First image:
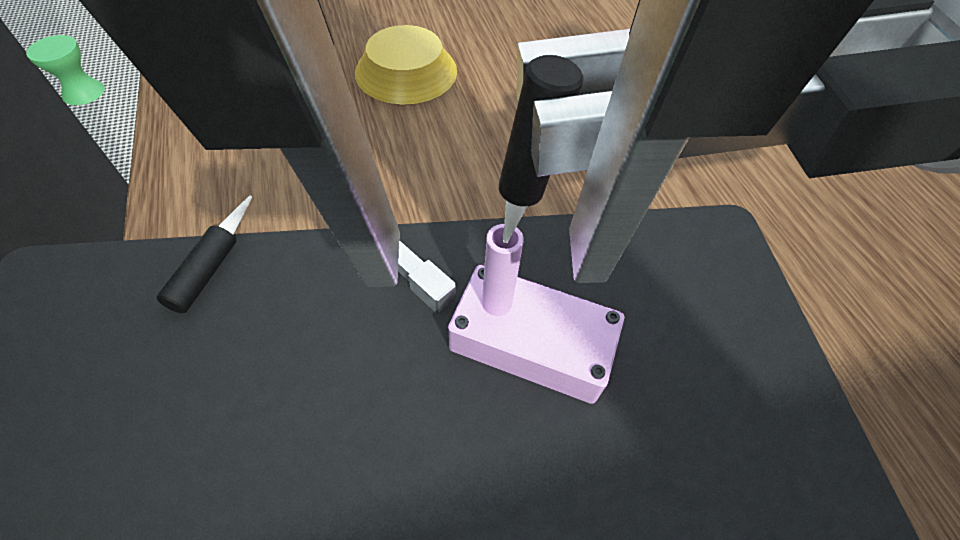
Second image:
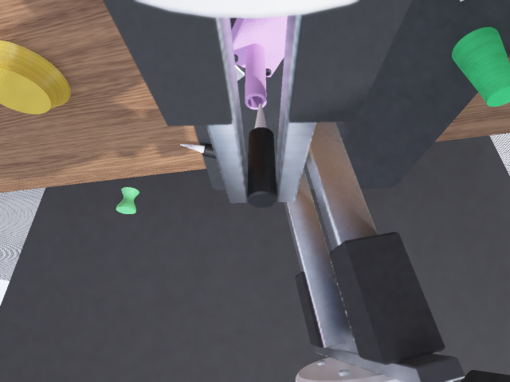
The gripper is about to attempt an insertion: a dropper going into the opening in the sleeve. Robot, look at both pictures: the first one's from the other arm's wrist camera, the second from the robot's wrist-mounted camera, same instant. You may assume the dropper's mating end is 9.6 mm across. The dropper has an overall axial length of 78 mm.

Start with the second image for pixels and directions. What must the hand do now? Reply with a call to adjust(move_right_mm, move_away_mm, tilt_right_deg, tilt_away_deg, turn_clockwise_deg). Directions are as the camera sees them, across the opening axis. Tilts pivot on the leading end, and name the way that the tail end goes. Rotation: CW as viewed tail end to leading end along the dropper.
adjust(-3.1, -0.5, 0, 6, 0)
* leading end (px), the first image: (505, 241)
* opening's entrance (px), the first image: (505, 237)
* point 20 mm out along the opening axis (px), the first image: (509, 205)
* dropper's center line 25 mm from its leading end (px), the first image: (518, 199)
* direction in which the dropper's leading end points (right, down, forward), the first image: [-0.12, 0.56, 0.82]
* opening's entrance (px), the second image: (255, 102)
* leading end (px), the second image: (260, 104)
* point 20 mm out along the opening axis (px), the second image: (256, 124)
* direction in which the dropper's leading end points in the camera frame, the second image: [0.00, -0.83, 0.56]
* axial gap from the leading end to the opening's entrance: 1.9 mm
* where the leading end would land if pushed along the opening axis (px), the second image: (260, 102)
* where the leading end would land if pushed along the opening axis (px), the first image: (505, 244)

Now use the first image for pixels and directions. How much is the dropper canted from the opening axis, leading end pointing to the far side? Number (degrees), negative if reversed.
-1

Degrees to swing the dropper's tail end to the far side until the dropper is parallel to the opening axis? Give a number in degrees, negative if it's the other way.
-1

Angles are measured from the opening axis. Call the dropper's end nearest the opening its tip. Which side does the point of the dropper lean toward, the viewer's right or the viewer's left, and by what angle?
The viewer's left, 6°

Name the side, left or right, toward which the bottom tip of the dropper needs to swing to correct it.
right
